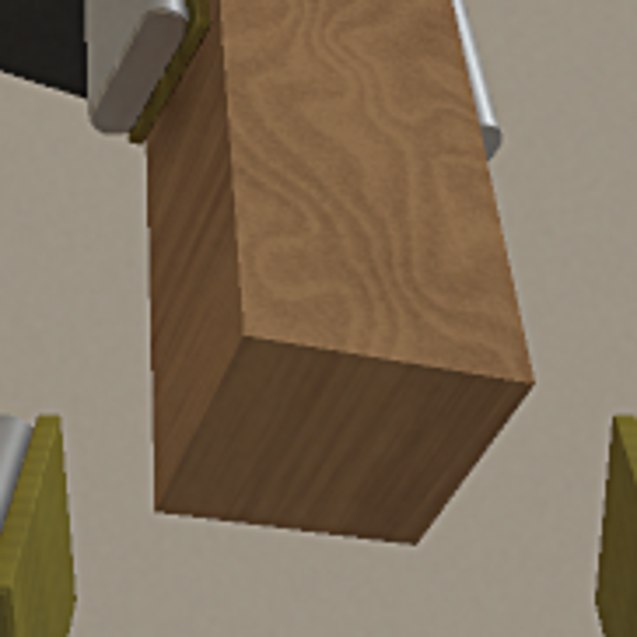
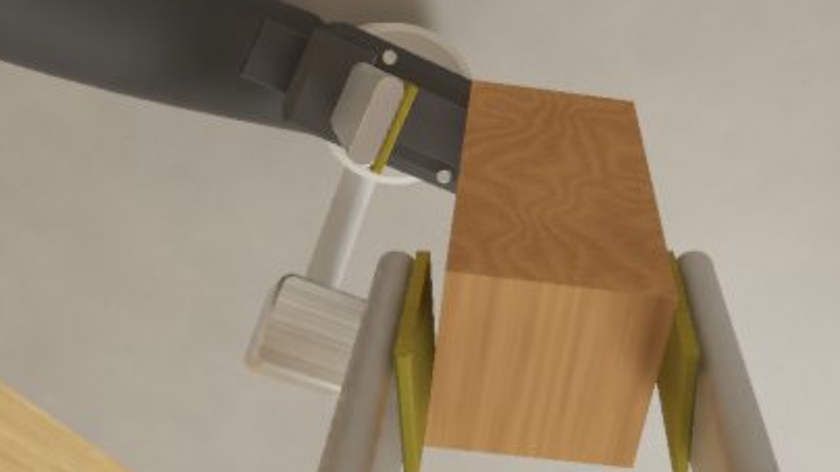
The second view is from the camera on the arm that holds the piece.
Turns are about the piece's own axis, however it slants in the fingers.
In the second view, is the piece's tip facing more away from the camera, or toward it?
away
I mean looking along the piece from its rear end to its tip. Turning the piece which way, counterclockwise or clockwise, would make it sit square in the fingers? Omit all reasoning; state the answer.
counterclockwise
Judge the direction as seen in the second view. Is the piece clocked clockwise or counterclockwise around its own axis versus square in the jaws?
clockwise
